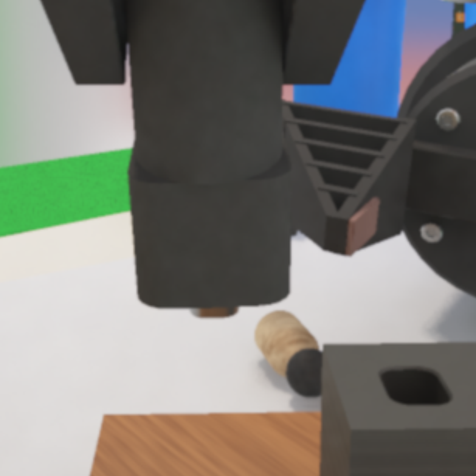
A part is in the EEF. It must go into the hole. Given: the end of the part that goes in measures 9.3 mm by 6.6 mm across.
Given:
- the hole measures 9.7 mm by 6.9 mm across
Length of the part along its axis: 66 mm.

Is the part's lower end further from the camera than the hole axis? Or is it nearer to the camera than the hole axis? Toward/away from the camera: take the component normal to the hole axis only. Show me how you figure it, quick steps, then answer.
Bottom at (214, 301), hole at (414, 384)
Gap along the axis ≈ 6.1 mm
Pushed straight in, it lands at (214, 344)
Its miss has a component of 31.9 px further from the camera
Scale that way ≈ 3.43 px/mm
Offset = 31.9 / 3.43 = 9.3 mm
Final answer: further
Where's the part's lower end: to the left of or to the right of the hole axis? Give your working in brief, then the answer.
Bottom at (214, 301), hole at (414, 384)
Gap along the axis ≈ 6.1 mm
Pushed straight in, it lands at (214, 344)
Its miss has a component of 200.1 px to the left
Scale that way ≈ 8.07 px/mm
Offset = 200.1 / 8.07 = 24.8 mm
Final answer: left
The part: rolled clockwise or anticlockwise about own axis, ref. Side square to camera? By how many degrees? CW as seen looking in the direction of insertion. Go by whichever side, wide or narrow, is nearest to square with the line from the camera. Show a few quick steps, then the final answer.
Across its bottom, its midline runs from (190, 301) to (238, 300)
Square to the camera, that would run from (190, 301) to (238, 300)
So it's rolled about 0°
Final answer: 0°
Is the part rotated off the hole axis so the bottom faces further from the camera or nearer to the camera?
further
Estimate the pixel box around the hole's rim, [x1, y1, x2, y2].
[380, 367, 450, 404]
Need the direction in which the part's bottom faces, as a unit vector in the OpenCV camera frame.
[0.04, 0.91, 0.41]
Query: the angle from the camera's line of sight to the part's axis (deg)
60
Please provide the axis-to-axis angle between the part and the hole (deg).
9
